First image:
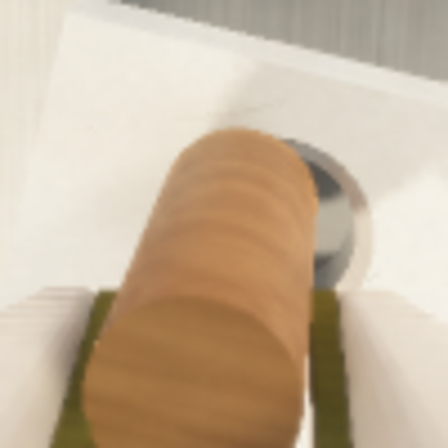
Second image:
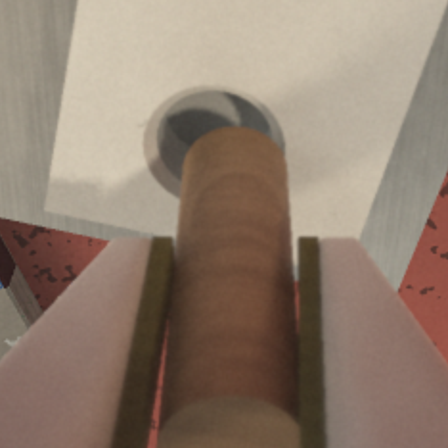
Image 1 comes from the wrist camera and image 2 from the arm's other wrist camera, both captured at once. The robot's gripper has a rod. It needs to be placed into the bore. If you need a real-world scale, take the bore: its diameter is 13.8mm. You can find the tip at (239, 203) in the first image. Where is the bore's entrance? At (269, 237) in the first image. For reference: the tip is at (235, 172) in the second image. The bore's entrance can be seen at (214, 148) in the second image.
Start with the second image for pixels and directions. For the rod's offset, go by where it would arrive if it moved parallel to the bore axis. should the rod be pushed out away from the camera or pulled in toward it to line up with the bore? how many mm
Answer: pulled in toward the camera, 2.7 mm

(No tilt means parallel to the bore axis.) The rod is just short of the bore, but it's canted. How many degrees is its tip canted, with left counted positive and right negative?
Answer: +2°

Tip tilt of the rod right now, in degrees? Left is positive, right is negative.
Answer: +2°

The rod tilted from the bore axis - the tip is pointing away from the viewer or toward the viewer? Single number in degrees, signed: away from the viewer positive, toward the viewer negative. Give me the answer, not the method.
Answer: +1
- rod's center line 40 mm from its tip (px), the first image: (198, 377)
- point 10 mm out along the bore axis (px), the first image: (269, 273)
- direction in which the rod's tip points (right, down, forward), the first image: [0.19, -0.20, 0.96]
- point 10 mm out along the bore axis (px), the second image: (208, 196)
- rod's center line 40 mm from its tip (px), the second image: (231, 416)
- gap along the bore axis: 0.4 mm
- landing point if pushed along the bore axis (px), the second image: (235, 170)
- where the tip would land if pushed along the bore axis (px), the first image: (239, 201)

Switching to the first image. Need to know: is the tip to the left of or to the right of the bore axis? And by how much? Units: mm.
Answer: left, 2.5 mm

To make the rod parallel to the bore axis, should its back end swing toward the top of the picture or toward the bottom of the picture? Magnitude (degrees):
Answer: up, 1°

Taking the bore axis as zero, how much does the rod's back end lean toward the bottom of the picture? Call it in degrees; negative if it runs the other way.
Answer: +1
